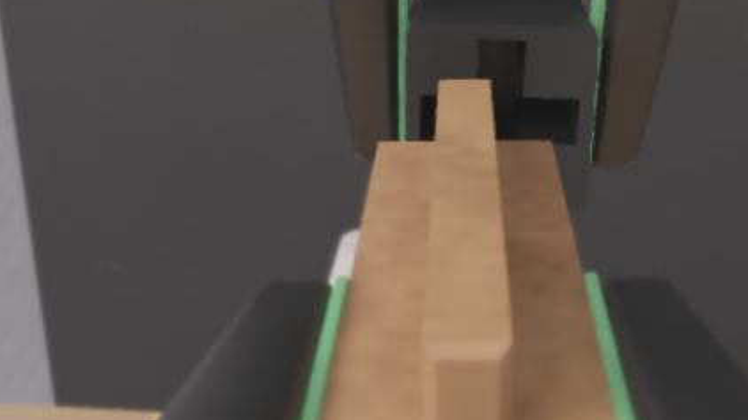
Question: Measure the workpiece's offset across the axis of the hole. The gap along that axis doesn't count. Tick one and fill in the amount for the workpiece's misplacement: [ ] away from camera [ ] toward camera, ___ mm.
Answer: Away from camera, 1 mm

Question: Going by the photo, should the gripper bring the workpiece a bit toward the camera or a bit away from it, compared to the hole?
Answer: A bit toward the camera, 1 mm.

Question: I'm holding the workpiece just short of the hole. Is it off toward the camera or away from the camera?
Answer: It's off away from the camera.

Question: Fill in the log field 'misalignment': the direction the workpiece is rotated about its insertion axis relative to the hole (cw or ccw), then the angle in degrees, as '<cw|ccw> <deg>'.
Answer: ccw 2

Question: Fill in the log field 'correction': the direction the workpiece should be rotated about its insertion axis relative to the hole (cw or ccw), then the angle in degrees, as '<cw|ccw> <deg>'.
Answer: cw 2

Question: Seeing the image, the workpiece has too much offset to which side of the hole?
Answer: The left

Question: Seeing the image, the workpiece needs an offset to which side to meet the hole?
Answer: The right

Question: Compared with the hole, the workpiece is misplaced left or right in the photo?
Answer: Left
